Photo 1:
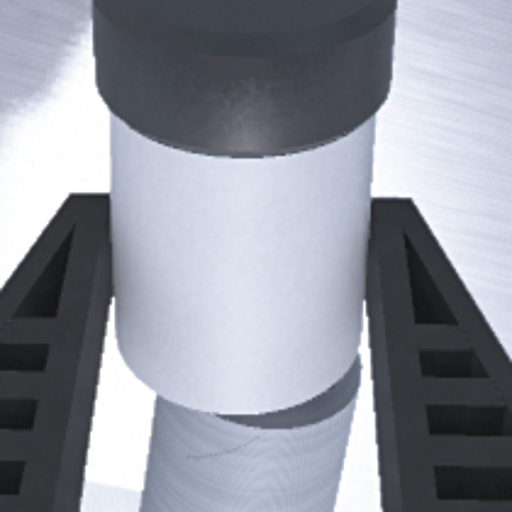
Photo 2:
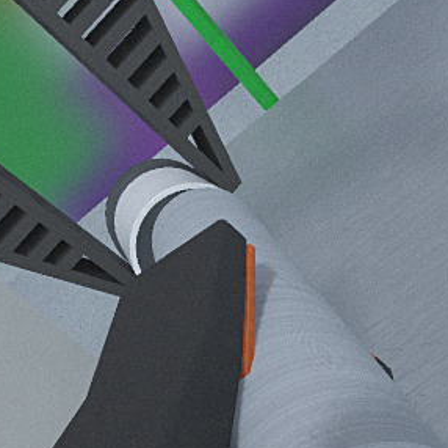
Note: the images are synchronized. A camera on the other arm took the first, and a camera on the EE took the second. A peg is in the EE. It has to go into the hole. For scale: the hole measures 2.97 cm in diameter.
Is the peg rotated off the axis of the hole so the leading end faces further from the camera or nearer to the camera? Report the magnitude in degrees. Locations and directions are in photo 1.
further, 1°
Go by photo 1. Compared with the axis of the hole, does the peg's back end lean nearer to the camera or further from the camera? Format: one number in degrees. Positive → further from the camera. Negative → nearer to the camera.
-1
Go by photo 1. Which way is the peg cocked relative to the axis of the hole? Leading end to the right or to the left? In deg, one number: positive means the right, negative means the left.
+7
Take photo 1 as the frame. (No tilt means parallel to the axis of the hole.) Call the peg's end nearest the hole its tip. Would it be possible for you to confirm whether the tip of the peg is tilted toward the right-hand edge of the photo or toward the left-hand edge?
It is tilted toward the right-hand edge.
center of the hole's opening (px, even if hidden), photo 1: (239, 325)
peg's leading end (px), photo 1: (264, 341)
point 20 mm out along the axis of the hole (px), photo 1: (236, 443)
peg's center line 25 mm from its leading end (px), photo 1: (240, 487)
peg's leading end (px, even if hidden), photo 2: (204, 237)
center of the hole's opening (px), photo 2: (193, 245)
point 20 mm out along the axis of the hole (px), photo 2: (212, 264)
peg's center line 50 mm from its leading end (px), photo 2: (241, 311)
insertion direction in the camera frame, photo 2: [-0.33, -0.20, 0.92]
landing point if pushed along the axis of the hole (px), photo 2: (202, 235)
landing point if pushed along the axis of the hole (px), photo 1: (265, 325)
